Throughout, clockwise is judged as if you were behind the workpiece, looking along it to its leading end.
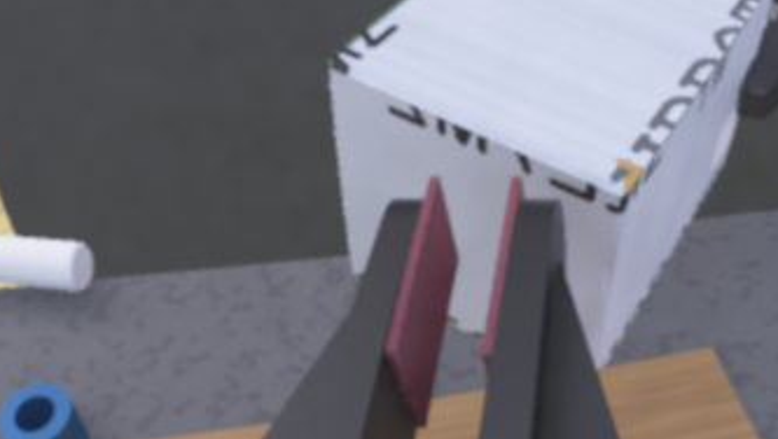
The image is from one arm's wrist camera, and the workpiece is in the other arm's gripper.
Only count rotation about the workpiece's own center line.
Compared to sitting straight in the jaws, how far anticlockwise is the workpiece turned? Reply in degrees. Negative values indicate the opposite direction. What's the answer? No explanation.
+7
